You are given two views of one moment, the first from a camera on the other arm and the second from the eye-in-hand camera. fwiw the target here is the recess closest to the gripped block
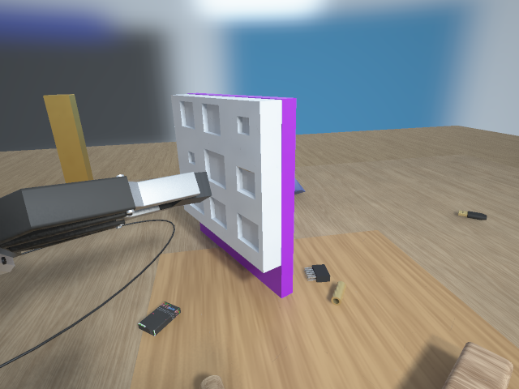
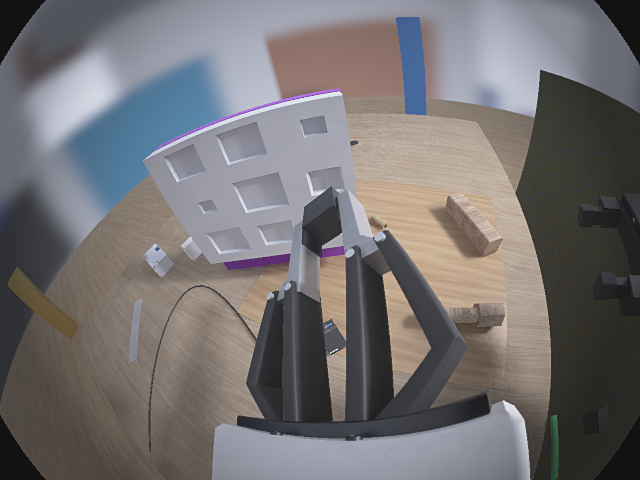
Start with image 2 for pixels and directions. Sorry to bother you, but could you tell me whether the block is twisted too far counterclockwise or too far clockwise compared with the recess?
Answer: Counterclockwise
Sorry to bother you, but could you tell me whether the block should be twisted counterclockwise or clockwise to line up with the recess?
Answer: Clockwise
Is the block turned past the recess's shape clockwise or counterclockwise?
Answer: counterclockwise
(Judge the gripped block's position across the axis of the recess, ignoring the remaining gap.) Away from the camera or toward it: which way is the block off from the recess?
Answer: toward
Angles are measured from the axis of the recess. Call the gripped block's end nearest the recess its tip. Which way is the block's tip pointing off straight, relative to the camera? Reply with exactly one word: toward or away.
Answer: away
